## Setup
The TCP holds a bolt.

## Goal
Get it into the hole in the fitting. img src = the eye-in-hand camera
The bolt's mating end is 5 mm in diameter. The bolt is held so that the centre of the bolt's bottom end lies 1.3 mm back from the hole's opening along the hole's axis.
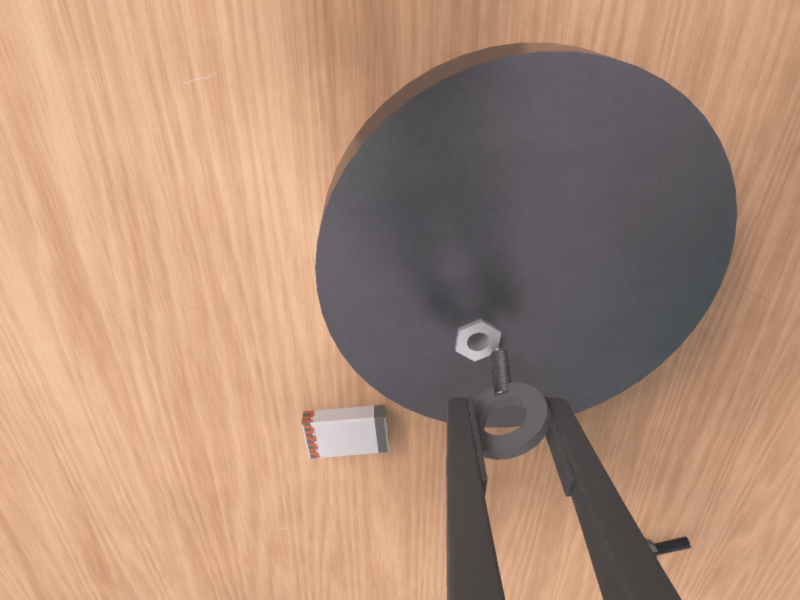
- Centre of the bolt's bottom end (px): [499, 354]
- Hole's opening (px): [478, 342]
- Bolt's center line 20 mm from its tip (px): [504, 408]
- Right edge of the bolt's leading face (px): [508, 352]
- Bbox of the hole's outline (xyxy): [466, 332, 489, 351]
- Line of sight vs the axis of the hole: 38°
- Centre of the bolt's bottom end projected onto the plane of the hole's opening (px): [498, 351]
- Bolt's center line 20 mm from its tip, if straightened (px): [517, 405]
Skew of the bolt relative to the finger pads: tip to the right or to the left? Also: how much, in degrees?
6° right
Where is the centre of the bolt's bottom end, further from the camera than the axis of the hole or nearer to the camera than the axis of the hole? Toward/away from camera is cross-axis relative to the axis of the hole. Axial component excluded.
Further
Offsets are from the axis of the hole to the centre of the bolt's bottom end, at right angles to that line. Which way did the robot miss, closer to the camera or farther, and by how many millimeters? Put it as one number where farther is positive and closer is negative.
+5.2 mm
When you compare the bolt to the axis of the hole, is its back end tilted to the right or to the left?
Left
